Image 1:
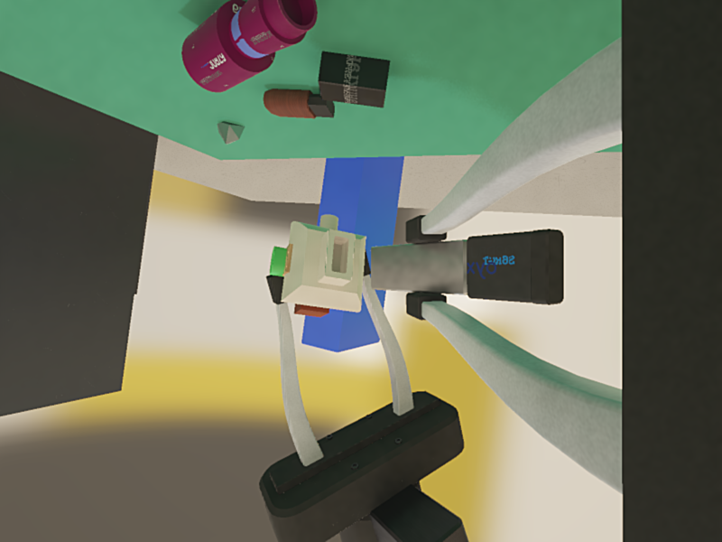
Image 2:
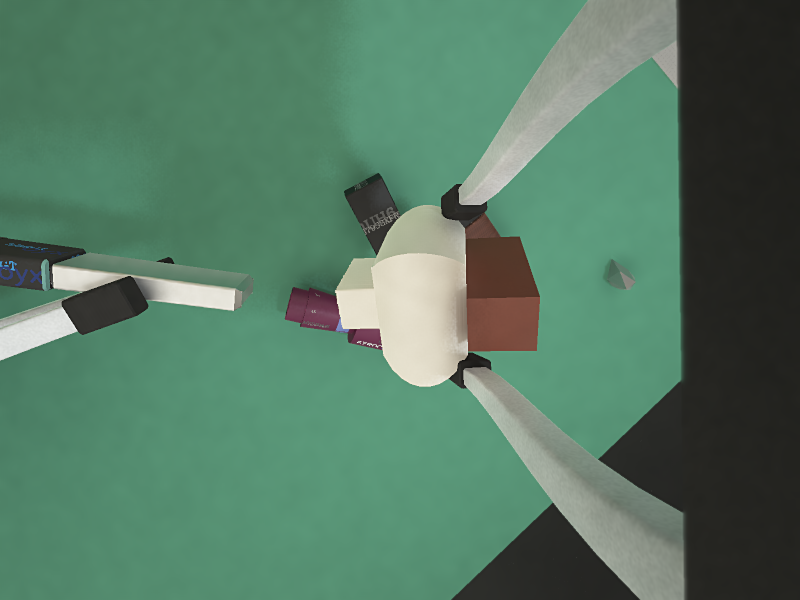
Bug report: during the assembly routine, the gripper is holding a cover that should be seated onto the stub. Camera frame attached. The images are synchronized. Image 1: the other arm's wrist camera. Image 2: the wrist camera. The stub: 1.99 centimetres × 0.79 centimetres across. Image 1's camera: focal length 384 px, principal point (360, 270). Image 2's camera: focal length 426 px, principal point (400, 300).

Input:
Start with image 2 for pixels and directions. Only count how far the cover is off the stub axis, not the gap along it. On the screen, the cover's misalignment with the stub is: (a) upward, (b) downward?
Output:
(a) upward

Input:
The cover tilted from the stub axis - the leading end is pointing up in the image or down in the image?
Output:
down

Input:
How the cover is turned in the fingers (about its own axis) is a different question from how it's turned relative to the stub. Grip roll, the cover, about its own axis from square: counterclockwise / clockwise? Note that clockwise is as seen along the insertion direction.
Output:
counterclockwise

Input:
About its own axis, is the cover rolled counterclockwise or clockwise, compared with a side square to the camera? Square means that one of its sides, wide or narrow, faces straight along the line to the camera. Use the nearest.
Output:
counterclockwise

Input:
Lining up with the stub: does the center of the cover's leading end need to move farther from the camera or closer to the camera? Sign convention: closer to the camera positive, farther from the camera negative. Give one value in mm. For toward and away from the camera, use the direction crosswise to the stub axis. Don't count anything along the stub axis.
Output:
6.4

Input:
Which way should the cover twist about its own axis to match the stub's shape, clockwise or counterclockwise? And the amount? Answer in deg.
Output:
12 degrees clockwise

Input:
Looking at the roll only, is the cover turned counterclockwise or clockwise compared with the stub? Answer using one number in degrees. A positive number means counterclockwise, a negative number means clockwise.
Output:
12

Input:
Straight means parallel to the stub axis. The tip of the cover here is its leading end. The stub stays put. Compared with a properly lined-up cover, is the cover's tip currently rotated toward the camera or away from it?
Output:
The tip is rotated 18° away from the camera.

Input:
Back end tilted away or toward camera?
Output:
toward
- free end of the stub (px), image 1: (375, 268)
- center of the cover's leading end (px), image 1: (340, 254)
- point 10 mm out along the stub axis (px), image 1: (362, 268)
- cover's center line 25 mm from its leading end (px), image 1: (327, 266)
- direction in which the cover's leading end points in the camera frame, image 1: [0.37, -0.24, -0.90]
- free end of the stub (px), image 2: (247, 292)
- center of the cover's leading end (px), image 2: (348, 292)
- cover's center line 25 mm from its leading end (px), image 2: (415, 290)
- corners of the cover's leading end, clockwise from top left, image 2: (353, 257), (359, 293), (342, 330), (334, 290)
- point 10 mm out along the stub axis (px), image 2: (277, 296)
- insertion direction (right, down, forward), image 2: [-0.98, -0.13, -0.15]
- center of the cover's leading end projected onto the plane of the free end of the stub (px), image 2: (253, 279)
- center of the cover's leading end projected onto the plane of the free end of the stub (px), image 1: (379, 252)
